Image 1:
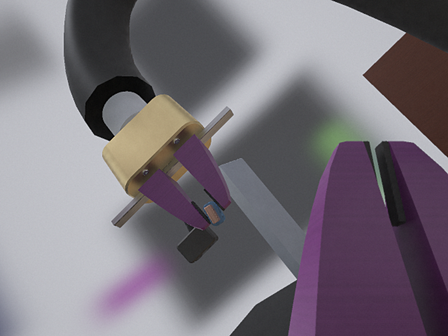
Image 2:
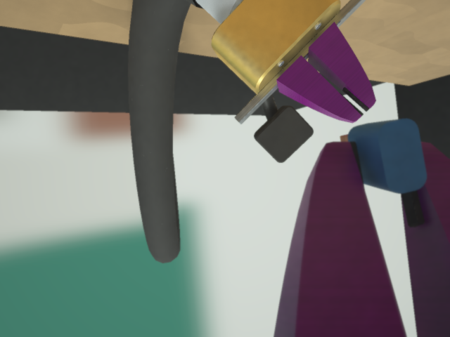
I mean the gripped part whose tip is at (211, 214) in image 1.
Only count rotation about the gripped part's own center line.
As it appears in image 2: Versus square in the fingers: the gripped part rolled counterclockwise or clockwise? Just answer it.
Counterclockwise

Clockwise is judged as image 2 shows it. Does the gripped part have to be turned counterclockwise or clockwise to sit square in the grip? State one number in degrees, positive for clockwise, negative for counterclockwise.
+13

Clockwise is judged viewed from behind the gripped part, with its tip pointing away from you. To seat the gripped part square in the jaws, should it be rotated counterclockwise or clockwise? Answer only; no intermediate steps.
Clockwise

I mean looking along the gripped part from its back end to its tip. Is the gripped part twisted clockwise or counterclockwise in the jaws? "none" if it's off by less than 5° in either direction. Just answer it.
Counterclockwise
